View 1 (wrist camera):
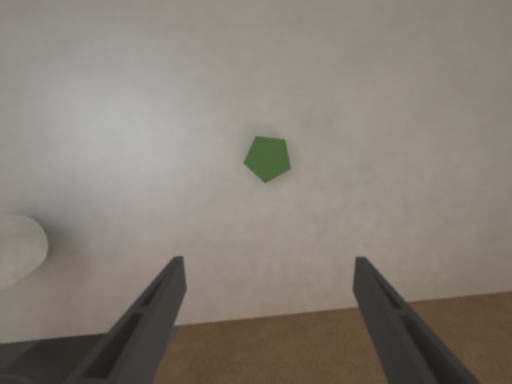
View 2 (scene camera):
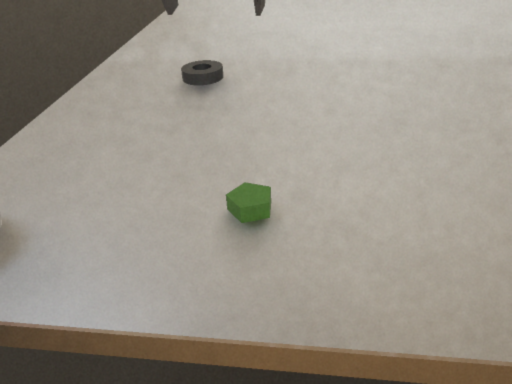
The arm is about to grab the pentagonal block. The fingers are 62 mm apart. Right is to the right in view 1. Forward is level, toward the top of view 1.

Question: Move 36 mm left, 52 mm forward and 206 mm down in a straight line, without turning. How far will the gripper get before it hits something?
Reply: About 195 mm
